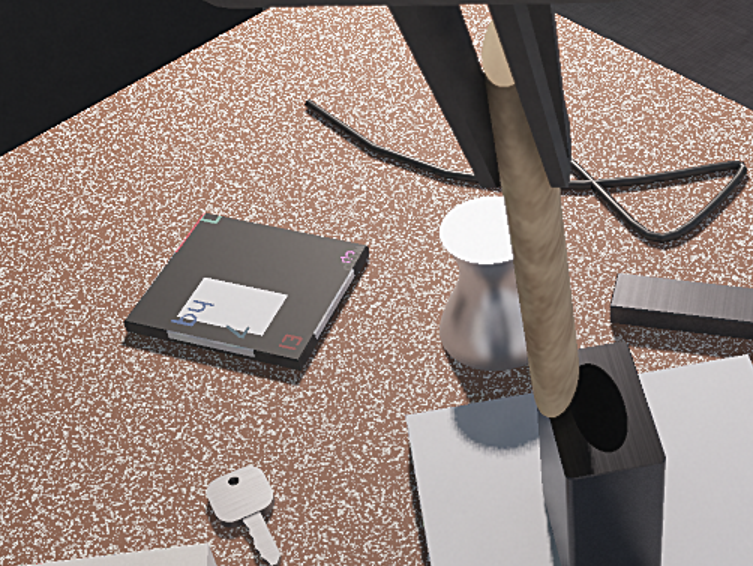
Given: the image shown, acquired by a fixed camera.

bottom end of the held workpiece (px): x=556, y=373
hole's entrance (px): x=597, y=406
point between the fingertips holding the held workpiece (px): x=529, y=164
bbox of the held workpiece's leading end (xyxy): [532, 333, 578, 416]
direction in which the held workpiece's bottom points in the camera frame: [0.08, 0.66, 0.75]
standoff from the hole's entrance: 0.0045 m
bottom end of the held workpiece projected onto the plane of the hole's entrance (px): x=556, y=383
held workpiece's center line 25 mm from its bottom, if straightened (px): x=553, y=314
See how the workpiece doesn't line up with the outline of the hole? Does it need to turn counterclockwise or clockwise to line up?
counterclockwise
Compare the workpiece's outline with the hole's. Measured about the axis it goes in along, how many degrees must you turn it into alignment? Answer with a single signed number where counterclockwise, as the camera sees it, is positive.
+17 degrees
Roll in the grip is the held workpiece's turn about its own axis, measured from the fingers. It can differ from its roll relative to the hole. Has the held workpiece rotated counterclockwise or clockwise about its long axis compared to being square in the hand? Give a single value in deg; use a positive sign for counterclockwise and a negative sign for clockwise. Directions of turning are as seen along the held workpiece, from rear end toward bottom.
0
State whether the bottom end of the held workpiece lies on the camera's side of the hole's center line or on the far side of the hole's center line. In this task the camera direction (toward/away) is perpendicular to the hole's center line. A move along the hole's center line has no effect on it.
far side
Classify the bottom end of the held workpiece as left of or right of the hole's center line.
left
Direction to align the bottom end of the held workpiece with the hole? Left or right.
right
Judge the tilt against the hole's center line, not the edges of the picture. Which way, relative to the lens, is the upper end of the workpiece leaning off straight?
Toward the lens
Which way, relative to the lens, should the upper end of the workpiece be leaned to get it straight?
Away from the lens
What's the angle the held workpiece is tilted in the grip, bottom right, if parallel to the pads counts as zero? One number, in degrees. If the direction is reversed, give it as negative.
0
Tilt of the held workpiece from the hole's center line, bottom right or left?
right
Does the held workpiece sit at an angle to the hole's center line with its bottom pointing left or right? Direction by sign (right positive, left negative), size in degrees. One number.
+3
